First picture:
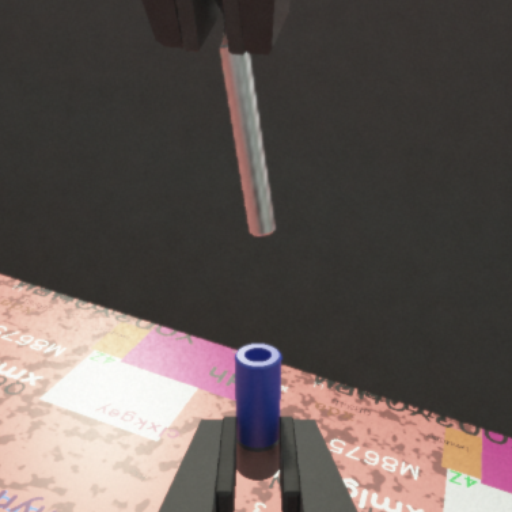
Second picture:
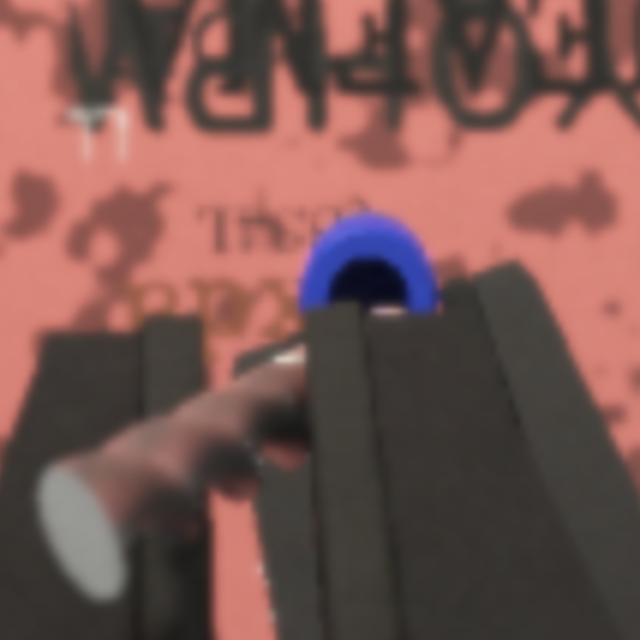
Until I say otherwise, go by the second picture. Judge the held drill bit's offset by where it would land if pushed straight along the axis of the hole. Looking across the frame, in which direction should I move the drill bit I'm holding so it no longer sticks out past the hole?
To the left.

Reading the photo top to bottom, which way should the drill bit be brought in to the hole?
Toward the top

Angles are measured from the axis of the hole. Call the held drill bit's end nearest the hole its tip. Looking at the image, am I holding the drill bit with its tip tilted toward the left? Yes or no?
No

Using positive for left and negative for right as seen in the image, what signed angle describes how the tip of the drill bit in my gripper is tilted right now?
-9°
